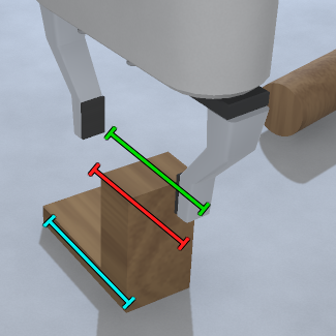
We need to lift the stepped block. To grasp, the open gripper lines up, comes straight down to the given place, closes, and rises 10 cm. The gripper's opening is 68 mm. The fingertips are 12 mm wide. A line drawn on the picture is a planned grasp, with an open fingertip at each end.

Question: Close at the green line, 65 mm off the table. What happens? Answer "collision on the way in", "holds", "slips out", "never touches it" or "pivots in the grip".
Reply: never touches it
